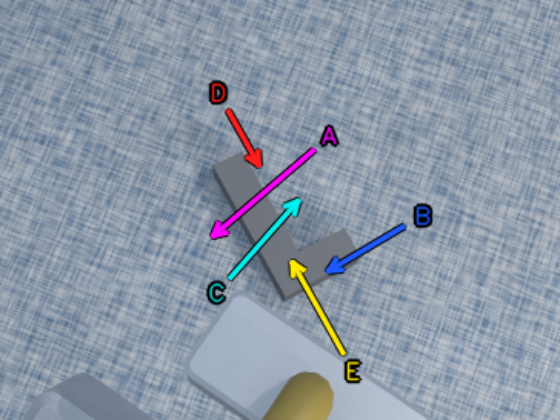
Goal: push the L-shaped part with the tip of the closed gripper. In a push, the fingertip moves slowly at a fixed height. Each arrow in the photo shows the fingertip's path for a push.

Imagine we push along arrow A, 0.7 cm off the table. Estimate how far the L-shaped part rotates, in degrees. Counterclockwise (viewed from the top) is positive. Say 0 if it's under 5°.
53
